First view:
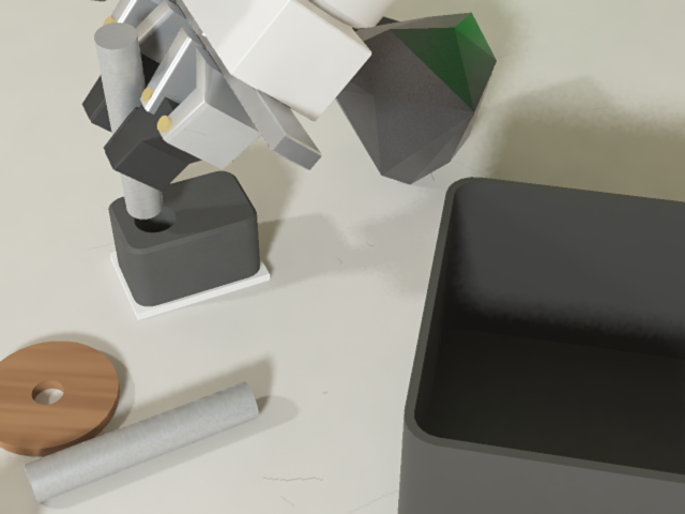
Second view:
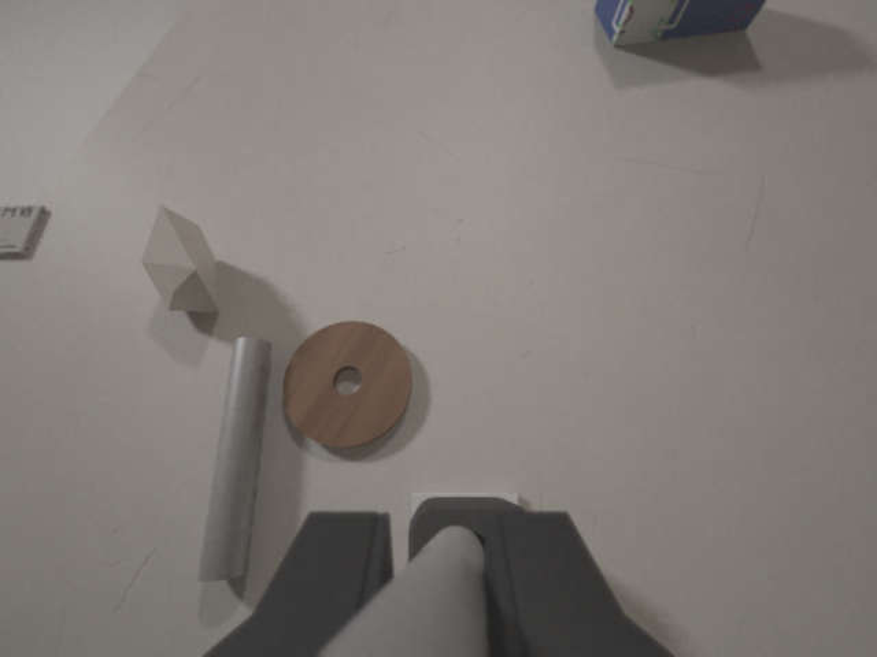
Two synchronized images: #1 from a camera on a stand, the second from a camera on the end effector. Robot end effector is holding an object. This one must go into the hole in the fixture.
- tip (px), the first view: (145, 205)
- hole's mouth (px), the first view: (155, 218)
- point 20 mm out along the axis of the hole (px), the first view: (148, 172)
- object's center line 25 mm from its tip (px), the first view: (135, 150)
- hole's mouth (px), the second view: (467, 565)
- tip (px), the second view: (456, 557)
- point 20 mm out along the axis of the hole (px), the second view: (475, 590)
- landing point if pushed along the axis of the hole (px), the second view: (454, 549)
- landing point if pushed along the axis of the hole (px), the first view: (148, 226)
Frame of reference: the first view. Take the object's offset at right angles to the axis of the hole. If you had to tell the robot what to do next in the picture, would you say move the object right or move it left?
I'd say move it right.
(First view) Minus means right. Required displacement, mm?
-2.6 mm
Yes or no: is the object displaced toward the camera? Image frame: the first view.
Yes
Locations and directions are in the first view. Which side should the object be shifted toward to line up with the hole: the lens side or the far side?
the far side
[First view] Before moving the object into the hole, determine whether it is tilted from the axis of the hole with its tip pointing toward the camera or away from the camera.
away
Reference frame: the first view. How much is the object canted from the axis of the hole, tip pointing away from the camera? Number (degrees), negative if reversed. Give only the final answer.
7
